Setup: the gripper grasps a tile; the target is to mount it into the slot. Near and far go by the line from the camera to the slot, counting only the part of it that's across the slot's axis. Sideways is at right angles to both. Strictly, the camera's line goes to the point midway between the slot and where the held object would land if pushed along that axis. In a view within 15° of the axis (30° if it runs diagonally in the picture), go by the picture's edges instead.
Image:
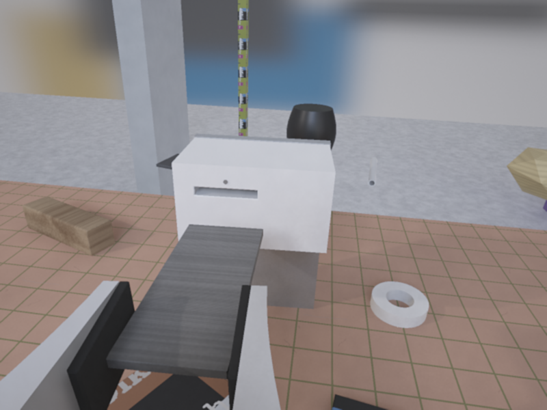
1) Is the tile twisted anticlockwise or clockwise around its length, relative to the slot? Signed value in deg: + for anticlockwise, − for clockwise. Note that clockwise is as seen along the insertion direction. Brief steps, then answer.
Across its tip, its midline runs from (189, 227) to (263, 231)
Matched to the slot, that would run from (189, 226) to (263, 232)
So it's rolled about 1° anticlockwise
So: 1

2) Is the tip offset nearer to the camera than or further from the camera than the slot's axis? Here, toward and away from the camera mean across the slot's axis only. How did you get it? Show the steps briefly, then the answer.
Tip at (226, 229), slot at (225, 193)
Gap along the axis ≈ 32.4 mm
Pushed straight in, it lands at (240, 191)
Its miss has a component of 6.7 px nearer to the camera
Scale that way ≈ 2.14 px/mm
Offset = 6.7 / 2.14 = 3.1 mm
So: nearer

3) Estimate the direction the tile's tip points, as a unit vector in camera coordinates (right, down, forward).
[0.10, -0.43, 0.90]

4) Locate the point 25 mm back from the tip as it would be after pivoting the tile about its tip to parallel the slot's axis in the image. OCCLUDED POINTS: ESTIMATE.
(210, 272)
